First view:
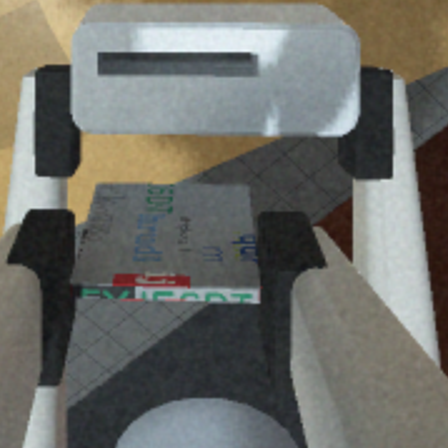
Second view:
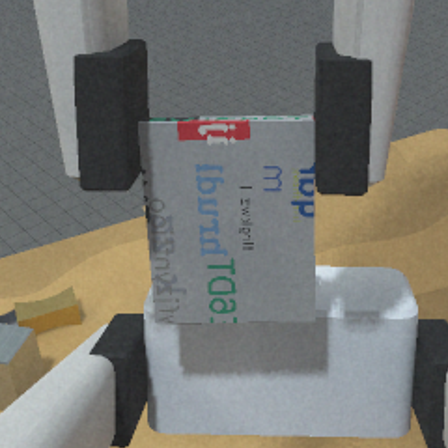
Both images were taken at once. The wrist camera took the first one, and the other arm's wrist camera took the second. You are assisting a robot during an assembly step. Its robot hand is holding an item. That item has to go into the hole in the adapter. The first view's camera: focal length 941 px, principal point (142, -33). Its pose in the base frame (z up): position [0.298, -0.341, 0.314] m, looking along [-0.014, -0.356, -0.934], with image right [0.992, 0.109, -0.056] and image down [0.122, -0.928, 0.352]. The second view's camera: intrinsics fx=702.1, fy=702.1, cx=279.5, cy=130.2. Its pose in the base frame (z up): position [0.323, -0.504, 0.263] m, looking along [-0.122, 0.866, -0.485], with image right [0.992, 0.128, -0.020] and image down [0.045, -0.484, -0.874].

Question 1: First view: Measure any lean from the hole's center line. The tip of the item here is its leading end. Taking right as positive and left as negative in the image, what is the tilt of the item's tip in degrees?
2°
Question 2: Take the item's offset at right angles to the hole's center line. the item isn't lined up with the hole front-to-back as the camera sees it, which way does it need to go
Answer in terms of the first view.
forward, toward the camera
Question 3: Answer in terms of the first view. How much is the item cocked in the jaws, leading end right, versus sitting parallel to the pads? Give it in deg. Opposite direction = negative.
2
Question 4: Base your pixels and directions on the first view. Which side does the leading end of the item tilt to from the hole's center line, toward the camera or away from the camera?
Toward
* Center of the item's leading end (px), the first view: (172, 189)
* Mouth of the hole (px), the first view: (178, 64)
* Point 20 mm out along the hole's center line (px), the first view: (179, 93)
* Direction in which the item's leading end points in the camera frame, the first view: [0.06, -0.18, 0.98]
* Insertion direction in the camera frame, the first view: [0.03, -0.10, 0.99]
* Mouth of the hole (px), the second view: (248, 278)
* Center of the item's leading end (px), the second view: (235, 319)
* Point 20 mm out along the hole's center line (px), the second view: (248, 172)
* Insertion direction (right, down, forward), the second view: [-0.01, 0.97, 0.24]
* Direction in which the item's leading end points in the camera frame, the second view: [0.02, 0.95, 0.32]
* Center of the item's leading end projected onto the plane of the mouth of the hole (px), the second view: (235, 336)
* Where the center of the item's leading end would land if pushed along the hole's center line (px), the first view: (172, 183)
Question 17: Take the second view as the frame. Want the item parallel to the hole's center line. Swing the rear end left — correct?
No
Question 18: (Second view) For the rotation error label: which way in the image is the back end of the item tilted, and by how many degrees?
Left, 2°
